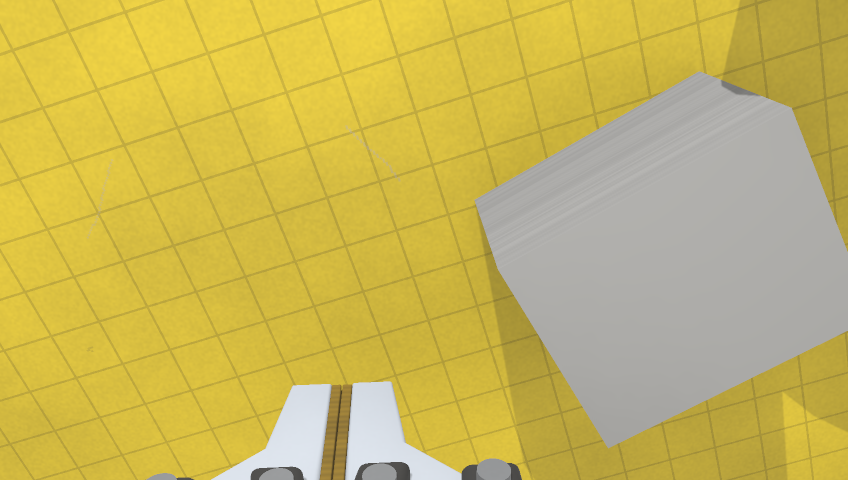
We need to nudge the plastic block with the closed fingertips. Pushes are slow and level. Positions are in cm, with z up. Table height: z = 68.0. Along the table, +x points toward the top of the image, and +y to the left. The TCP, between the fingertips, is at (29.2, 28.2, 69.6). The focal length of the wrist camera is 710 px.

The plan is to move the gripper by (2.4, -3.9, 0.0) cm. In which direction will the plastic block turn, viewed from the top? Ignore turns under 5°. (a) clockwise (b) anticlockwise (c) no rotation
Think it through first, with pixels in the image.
The push goes from (345, 426) to (581, 297).
In the image, it goes mostly right.
The center of mass is at (655, 253). Projected to the push's height, it's at (659, 258).
The push's line passes through the center of mass.
Pushing right, through the center of mass, slides it with almost no turn.
Answer: c
